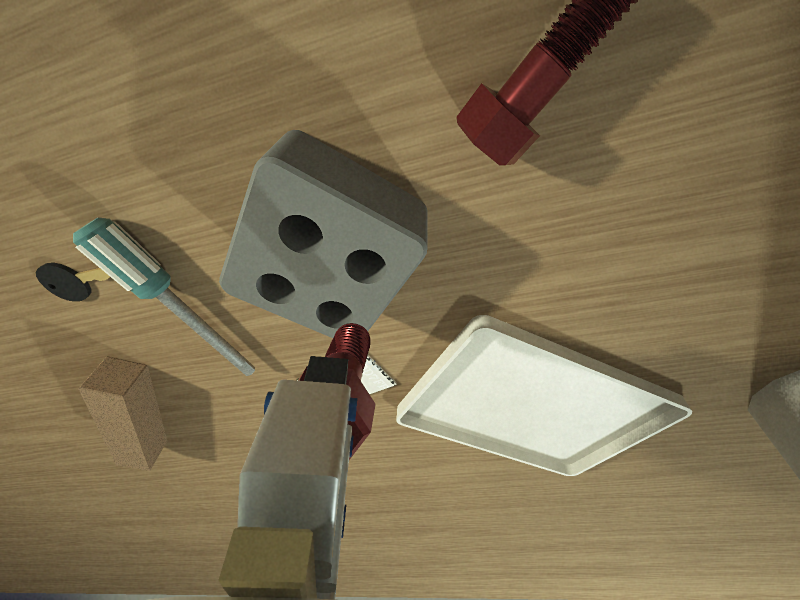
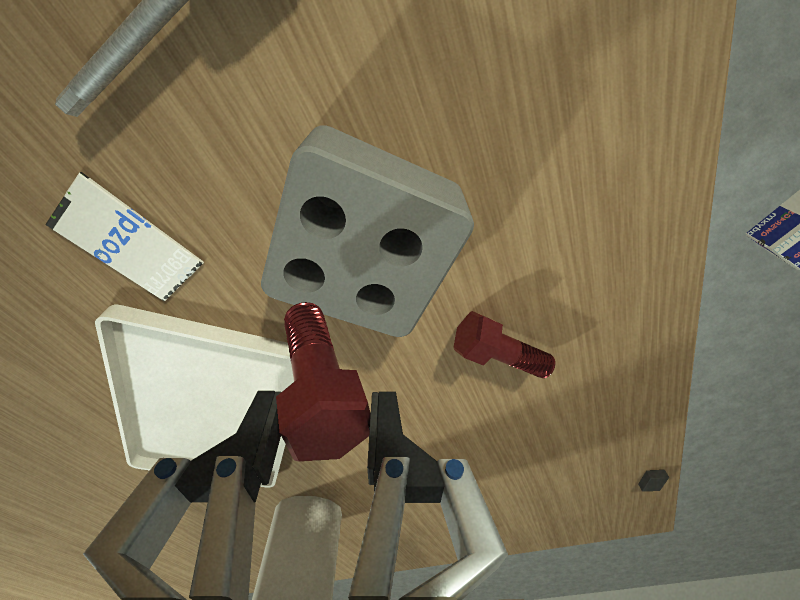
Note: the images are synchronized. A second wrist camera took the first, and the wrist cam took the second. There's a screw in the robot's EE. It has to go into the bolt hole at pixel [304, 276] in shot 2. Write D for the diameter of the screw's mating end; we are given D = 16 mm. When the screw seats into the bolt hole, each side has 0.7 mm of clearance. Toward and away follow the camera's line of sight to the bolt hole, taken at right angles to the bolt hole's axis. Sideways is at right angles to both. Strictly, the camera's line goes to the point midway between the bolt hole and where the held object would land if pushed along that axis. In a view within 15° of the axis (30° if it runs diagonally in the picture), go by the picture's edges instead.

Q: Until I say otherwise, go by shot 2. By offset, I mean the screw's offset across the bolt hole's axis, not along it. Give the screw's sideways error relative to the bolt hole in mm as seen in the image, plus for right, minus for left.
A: +5 mm
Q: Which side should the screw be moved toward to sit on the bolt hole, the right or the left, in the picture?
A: left
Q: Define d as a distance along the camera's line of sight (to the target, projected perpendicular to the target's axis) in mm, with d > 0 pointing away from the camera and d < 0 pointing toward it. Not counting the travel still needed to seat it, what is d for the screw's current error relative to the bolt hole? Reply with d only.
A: 9
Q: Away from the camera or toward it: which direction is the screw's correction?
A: Toward the camera.
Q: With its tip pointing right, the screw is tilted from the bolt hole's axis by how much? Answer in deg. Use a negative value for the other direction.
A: -17
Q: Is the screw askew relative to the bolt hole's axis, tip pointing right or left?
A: Left
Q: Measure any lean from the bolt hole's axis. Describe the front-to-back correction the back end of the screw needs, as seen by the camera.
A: Leaning away from the camera
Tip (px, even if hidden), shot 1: (353, 338)
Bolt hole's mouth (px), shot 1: (334, 315)
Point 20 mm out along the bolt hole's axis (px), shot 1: (325, 347)
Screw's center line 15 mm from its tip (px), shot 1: (346, 356)
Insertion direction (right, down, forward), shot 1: [0.06, -0.65, 0.76]
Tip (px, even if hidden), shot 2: (303, 317)
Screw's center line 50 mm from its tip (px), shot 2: (326, 413)
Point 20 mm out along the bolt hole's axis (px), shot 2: (293, 305)
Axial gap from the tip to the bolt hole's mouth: 14 mm
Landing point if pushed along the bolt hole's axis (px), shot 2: (310, 296)
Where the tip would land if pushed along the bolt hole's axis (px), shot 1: (357, 316)
